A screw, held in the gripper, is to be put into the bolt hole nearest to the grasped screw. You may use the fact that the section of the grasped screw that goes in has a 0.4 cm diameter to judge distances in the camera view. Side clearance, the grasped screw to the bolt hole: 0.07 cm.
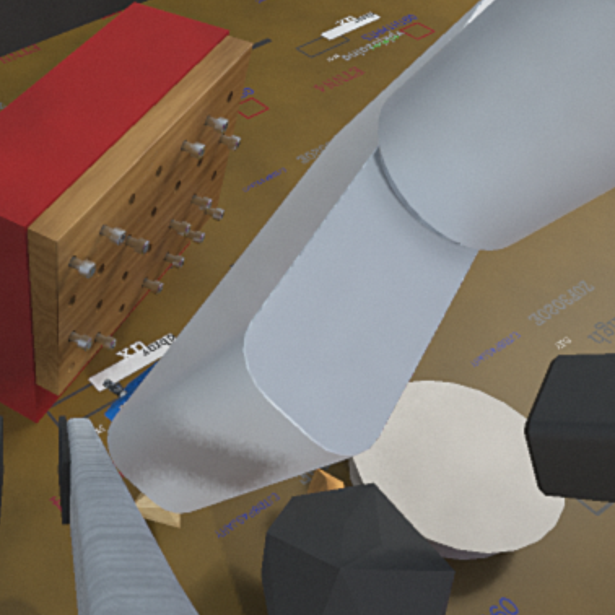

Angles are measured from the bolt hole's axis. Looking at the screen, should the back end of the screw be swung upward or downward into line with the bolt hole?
upward

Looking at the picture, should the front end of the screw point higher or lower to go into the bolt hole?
lower

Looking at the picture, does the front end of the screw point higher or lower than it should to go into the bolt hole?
higher

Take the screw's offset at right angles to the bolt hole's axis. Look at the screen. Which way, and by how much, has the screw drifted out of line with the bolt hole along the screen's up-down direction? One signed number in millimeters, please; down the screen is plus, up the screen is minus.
-1 mm
